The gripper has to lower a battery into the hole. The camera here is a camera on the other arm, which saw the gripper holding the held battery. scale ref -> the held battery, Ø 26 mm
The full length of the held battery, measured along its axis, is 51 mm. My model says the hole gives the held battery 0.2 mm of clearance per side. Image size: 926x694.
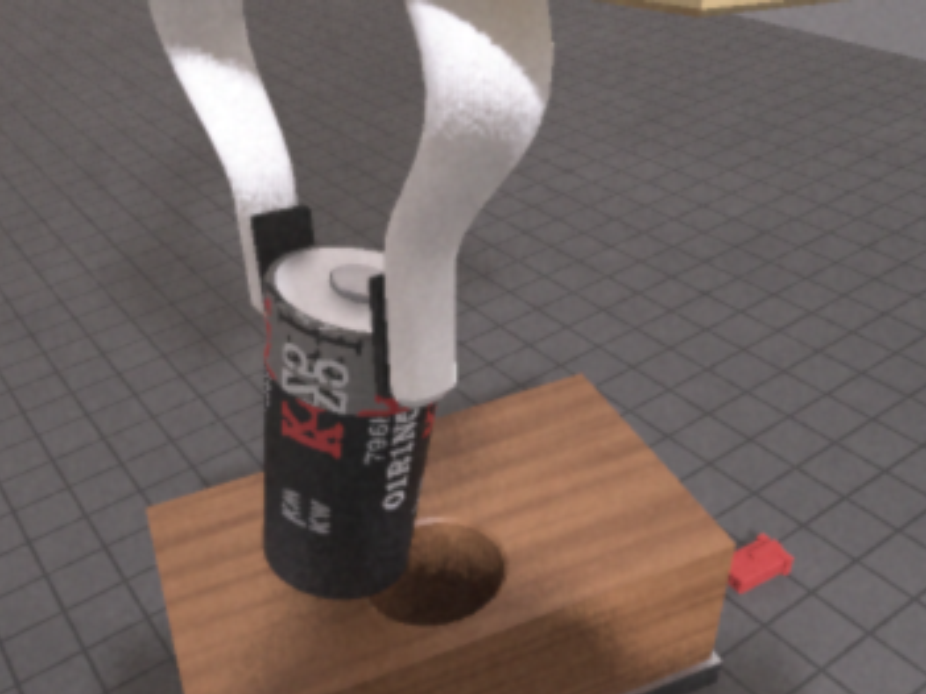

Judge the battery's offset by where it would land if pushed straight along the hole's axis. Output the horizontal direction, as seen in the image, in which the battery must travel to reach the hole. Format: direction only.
right

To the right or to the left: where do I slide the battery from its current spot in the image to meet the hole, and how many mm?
To the right, 16.2 mm

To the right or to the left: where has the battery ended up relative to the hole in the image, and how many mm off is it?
To the left, 16.2 mm

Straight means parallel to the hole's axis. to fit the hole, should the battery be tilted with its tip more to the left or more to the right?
right

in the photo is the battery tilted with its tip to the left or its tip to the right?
left

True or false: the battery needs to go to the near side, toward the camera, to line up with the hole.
True

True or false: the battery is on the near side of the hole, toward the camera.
False

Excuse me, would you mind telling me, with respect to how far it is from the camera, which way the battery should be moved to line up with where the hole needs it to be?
Nearer the camera
